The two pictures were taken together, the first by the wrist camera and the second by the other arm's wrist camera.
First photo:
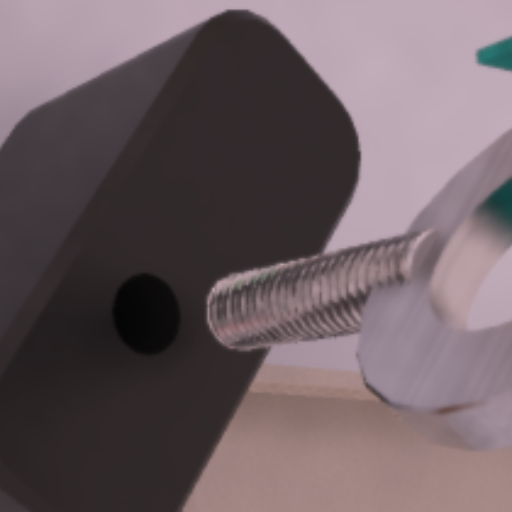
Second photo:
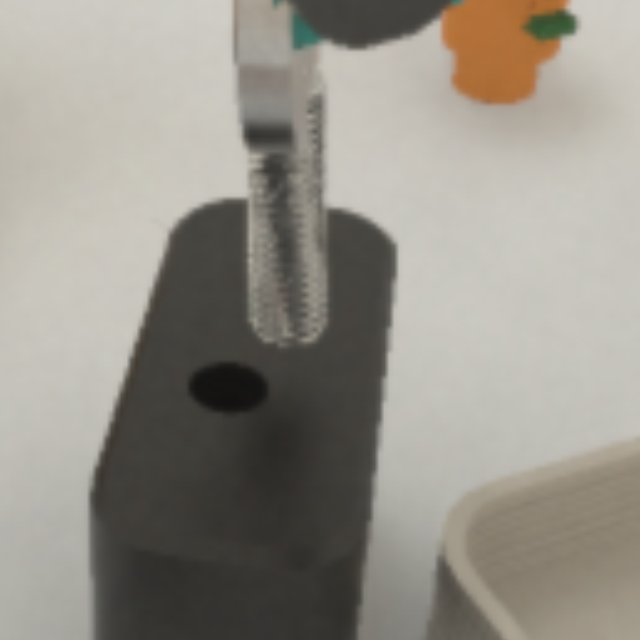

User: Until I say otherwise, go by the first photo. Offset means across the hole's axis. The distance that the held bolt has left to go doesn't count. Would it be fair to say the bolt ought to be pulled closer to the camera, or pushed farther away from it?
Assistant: pulled
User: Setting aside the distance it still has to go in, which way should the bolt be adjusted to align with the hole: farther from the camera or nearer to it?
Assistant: Nearer
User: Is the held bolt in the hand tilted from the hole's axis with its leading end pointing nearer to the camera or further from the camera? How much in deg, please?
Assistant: 5° further
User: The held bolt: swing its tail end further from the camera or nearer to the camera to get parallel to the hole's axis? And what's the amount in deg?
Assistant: 5° further
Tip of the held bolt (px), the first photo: (235, 313)
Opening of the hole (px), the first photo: (147, 314)
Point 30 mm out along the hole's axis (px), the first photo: (347, 276)
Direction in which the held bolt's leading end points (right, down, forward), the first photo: [-0.48, 0.00, 0.88]
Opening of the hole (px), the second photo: (228, 387)
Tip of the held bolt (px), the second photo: (287, 324)
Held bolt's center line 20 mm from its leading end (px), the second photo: (286, 168)
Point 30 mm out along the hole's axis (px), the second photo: (240, 146)
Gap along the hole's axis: 6.5 mm
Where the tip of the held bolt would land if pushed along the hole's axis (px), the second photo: (284, 372)
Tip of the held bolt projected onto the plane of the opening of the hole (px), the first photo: (198, 319)
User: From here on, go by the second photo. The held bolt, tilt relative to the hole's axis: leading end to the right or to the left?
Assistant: Right
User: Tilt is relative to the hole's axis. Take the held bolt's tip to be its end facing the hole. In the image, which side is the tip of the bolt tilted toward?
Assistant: Right
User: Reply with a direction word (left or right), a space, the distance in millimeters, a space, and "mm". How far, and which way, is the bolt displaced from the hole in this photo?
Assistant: right 5.9 mm
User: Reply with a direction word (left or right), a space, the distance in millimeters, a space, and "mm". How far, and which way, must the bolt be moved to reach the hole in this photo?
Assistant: left 5.9 mm
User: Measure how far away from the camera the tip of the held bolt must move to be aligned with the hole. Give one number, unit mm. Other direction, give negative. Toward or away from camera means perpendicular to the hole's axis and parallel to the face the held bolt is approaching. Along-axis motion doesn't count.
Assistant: -3.2
